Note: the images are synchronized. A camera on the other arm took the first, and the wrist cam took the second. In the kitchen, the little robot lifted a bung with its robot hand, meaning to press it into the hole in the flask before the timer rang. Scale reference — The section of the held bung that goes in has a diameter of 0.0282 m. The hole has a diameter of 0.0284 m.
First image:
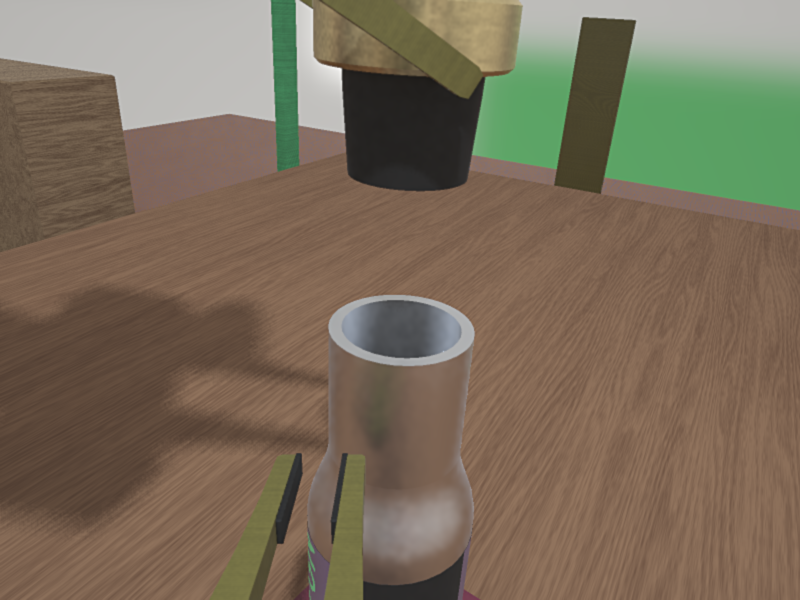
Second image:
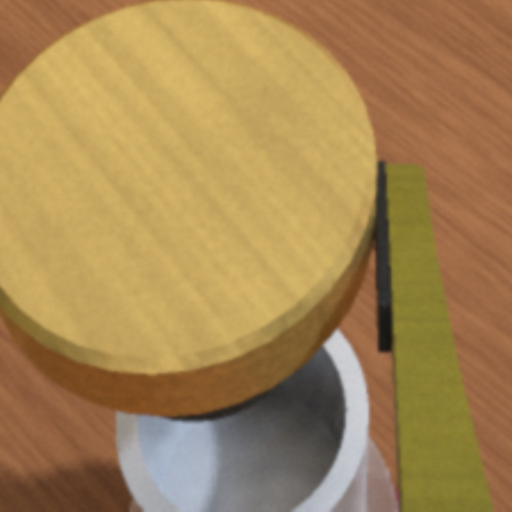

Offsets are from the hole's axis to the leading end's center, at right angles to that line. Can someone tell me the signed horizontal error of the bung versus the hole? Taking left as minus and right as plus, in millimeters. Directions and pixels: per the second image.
-2.3 mm
